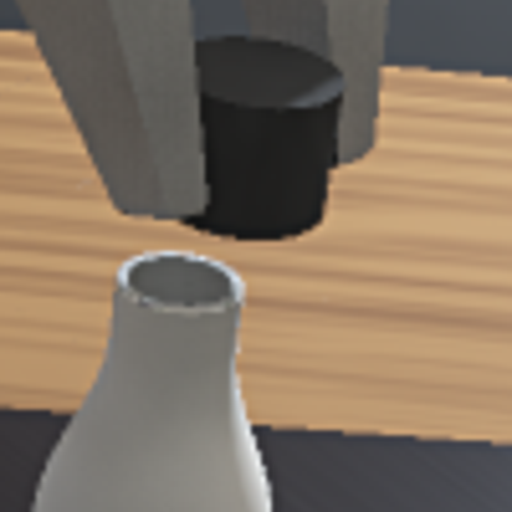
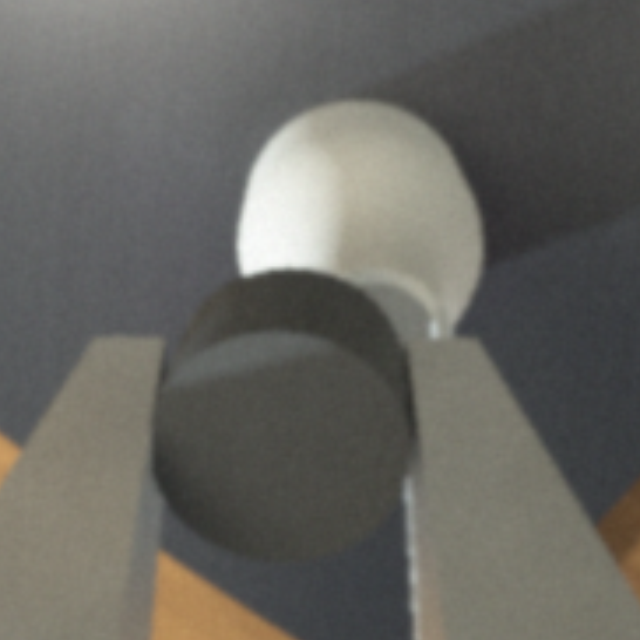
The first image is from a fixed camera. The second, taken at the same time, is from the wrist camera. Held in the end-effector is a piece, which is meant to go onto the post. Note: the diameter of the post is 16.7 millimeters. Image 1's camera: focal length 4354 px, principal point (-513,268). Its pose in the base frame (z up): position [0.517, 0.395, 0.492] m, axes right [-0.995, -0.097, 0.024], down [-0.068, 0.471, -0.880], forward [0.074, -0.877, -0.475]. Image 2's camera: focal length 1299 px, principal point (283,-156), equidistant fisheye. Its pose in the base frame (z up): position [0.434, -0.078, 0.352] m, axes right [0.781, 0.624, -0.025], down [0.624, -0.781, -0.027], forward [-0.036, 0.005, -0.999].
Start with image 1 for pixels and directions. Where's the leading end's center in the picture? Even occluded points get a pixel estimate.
(238,203)

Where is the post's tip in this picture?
(179,280)

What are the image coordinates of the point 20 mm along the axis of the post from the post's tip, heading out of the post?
(195,144)

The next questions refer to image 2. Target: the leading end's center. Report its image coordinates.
(291,371)

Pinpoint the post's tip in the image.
(372,343)

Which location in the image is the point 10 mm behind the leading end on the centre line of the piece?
(284,411)

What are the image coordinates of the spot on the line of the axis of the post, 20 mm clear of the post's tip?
(381,419)

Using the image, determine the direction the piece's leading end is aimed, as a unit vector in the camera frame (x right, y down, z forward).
[0.06, 0.02, 1.00]

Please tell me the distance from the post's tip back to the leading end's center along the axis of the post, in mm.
9.4

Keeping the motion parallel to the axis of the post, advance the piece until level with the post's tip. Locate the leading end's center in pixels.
(292,338)

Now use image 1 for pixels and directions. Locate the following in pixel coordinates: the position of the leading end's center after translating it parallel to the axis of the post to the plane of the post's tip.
(230,267)

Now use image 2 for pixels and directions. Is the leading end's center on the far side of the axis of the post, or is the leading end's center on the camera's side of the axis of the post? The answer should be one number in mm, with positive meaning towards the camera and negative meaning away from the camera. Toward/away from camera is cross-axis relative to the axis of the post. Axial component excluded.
0.9

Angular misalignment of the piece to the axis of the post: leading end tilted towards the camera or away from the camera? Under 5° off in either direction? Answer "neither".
neither

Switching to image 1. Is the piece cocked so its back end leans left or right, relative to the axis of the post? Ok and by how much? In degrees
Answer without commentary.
1° right
